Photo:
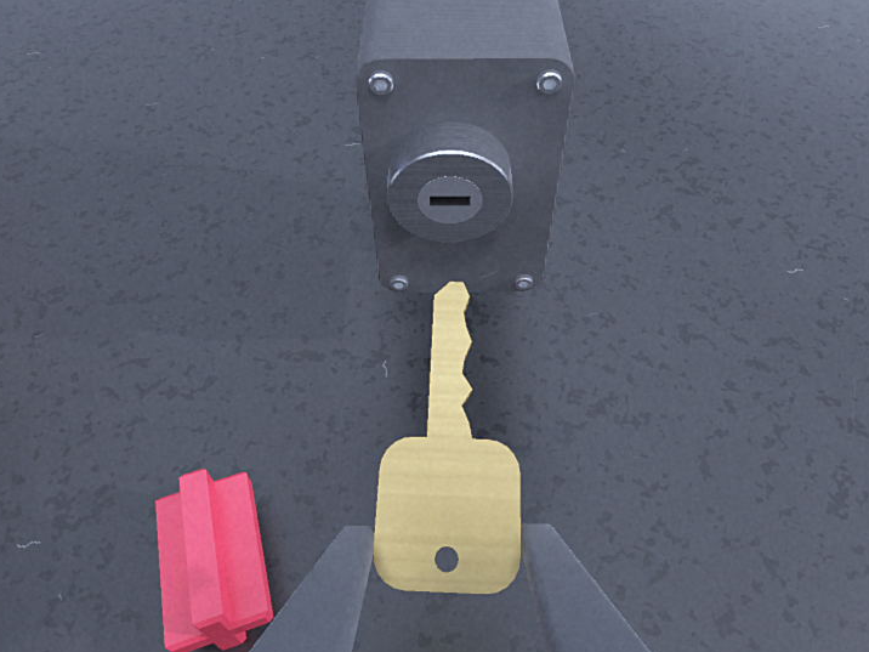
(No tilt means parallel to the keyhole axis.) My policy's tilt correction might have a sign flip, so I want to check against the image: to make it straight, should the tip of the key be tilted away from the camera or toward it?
The tip should be tilted away from the camera.
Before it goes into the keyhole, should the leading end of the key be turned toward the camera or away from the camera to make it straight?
away
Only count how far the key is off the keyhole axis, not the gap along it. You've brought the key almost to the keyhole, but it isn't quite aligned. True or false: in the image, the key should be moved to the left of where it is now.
True
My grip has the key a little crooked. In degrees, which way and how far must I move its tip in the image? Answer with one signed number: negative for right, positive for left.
3°
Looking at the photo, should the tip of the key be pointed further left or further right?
It should be pointed further left.
